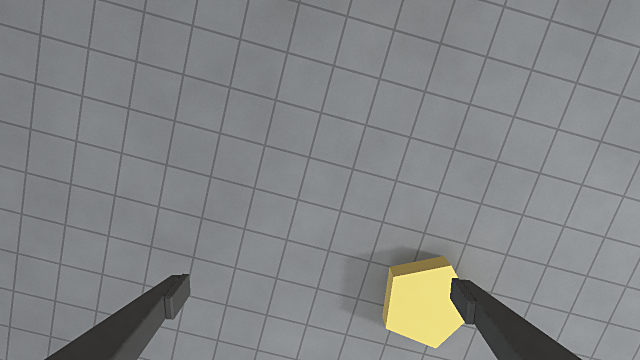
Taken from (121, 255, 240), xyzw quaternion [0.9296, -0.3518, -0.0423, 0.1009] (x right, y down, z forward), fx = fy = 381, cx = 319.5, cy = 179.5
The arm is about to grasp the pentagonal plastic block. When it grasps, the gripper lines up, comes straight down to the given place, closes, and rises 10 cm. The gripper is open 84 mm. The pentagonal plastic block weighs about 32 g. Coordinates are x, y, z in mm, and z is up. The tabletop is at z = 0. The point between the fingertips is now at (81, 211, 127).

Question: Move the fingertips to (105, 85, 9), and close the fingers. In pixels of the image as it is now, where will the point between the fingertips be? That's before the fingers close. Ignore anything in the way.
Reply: (473, 306)

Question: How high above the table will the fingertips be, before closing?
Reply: 9 mm

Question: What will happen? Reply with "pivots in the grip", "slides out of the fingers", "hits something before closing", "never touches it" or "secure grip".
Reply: hits something before closing
